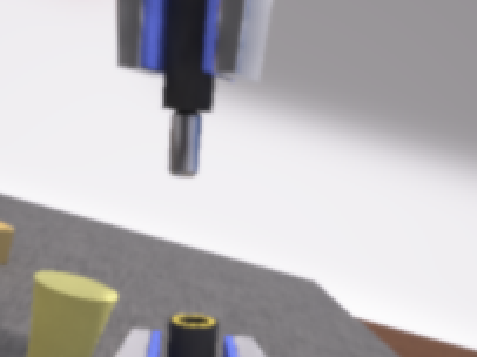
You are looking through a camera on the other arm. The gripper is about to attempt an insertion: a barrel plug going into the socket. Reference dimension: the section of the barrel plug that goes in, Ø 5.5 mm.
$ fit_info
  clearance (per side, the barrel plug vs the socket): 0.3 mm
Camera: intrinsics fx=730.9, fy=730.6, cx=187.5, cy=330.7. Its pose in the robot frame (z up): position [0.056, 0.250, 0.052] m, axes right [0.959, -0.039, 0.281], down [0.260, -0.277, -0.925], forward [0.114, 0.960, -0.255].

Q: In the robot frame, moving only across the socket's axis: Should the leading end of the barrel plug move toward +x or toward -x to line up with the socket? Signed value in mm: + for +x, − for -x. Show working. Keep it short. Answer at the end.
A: Move to the right ≈ 3.8 mm, along [0.98, -0.05, 0.22]
Move away from the viewer ≈ 2.1 mm, along [0.05, 1.00, 0.01]
x: 3.8 × 0.98 + 2.1 × 0.05 = 3.8 mm
Answer: +3.8
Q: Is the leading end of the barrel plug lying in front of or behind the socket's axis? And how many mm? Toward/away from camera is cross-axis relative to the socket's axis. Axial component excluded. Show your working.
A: Tip at (182, 176), socket at (193, 320)
Gap along the axis ≈ 26.4 mm
Pushed straight in, it lands at (173, 322)
Its miss has a component of 3.0 px toward the viewer
Scale that way ≈ 1.41 px/mm
Offset = 3.0 / 1.41 = 2.1 mm
Answer: in front, 2.1 mm
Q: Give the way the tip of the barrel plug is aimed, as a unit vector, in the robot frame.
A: [0.21, 0.00, -0.98]
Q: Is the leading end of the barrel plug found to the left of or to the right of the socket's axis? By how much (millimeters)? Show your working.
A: Tip at (182, 176), socket at (193, 320)
Gap along the axis ≈ 26.4 mm
Pushed straight in, it lands at (173, 322)
Its miss has a component of 20.3 px to the left
Scale that way ≈ 5.38 px/mm
Offset = 20.3 / 5.38 = 3.8 mm
Answer: left, 3.8 mm
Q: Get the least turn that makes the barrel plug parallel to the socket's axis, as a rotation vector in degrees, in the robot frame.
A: [0, 0, 0]
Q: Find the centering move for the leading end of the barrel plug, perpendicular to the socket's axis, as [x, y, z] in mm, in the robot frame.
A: [3.8, 2.0, 0.8]
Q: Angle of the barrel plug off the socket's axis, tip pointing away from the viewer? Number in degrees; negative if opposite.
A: 0
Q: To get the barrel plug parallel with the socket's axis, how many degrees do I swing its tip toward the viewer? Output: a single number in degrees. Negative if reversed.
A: 0
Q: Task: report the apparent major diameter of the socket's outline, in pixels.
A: 32 px
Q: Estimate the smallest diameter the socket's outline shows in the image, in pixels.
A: 8 px
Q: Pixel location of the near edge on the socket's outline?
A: (193, 324)
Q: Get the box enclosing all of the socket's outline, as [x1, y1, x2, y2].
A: [177, 316, 209, 325]
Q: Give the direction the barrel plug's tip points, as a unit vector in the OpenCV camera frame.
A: [-0.07, 0.96, 0.27]
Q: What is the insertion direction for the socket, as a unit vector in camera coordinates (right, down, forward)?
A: [-0.07, 0.96, 0.27]
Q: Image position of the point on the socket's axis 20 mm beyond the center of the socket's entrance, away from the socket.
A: (201, 213)
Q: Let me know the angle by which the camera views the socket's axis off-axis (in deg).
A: 75°
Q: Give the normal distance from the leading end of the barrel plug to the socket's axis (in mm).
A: 4.3 mm
